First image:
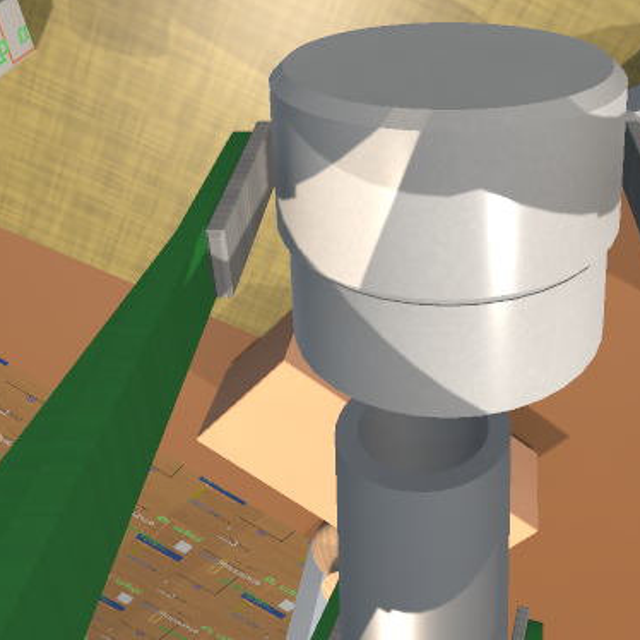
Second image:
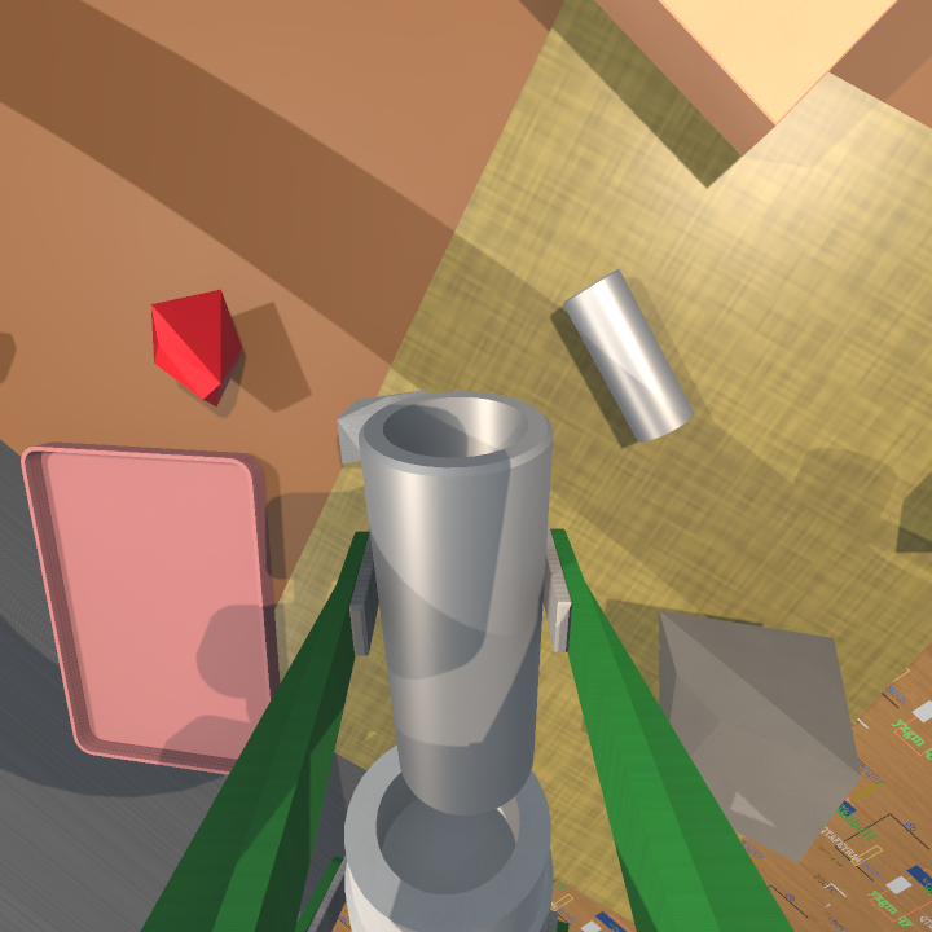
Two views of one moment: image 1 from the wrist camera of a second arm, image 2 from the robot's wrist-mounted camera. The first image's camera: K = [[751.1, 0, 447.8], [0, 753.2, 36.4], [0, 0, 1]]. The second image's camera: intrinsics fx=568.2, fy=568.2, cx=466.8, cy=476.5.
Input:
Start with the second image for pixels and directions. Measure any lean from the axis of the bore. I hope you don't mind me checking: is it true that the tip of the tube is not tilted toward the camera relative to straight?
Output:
Yes
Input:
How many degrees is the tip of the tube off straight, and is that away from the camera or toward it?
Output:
3°, away from the camera
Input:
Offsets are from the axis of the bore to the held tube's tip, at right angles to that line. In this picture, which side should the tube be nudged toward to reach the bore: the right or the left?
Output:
It should be nudged toward the left.
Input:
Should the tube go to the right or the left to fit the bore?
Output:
It should go to the left.
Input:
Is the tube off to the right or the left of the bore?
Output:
It's off to the right.
